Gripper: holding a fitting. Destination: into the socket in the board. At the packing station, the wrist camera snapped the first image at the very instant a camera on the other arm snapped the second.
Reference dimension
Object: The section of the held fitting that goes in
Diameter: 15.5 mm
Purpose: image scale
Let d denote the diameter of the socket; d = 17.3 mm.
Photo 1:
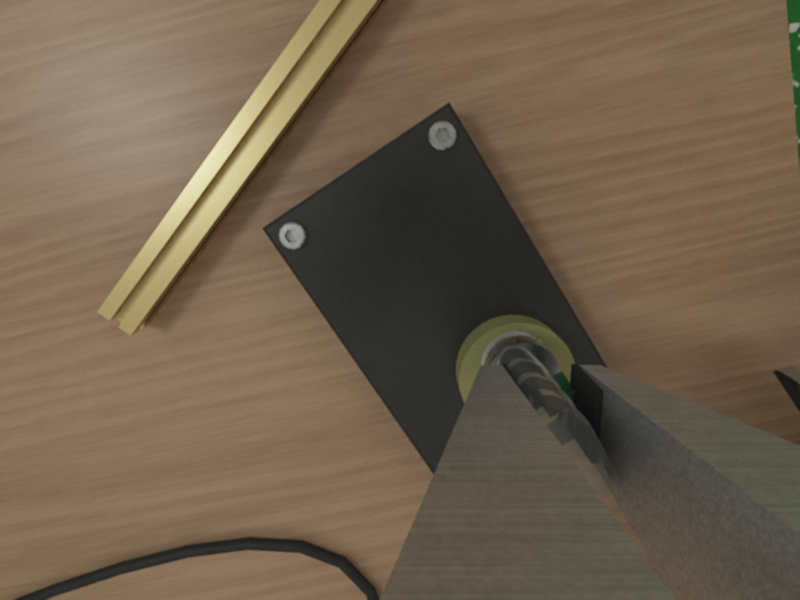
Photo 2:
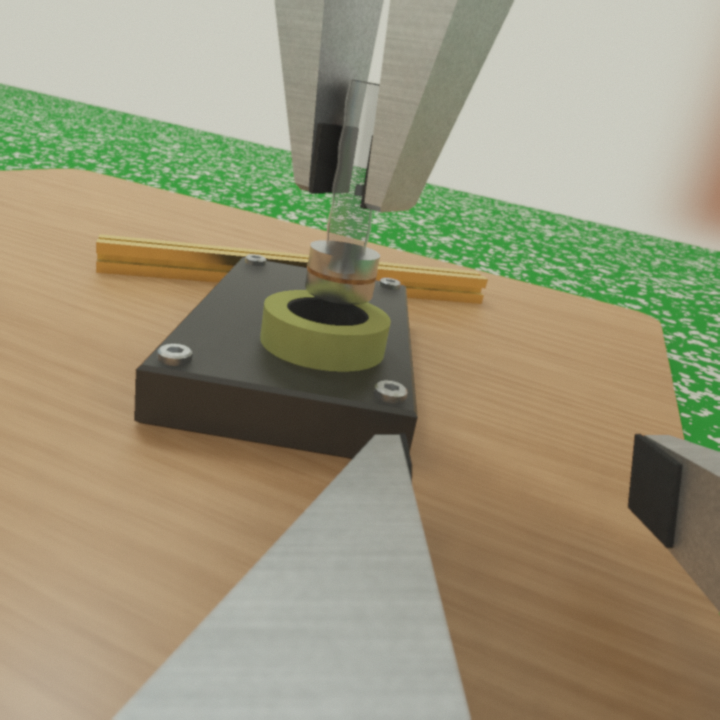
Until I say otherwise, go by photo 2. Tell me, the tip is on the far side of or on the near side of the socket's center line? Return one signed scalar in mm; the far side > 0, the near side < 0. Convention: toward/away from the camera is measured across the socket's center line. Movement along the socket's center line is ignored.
5.1
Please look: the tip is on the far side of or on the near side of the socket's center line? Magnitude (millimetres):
far side, 5.1 mm
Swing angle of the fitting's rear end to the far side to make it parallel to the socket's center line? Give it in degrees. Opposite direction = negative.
0
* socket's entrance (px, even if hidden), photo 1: (517, 379)
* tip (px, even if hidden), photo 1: (514, 362)
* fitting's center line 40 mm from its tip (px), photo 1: (566, 443)
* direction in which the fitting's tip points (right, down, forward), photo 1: [0.00, -0.21, 0.98]
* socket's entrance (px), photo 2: (328, 310)
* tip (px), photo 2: (338, 293)
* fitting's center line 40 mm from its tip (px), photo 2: (368, 104)
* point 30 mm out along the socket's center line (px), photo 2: (350, 170)
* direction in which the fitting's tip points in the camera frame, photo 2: [-0.17, 0.91, 0.38]
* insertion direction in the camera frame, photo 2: [-0.17, 0.91, 0.38]
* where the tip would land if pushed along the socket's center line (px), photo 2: (336, 304)
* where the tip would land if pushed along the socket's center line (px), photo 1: (511, 358)
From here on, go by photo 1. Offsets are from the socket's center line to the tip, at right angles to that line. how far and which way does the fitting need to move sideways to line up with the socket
1.6 mm right
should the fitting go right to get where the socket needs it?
yes
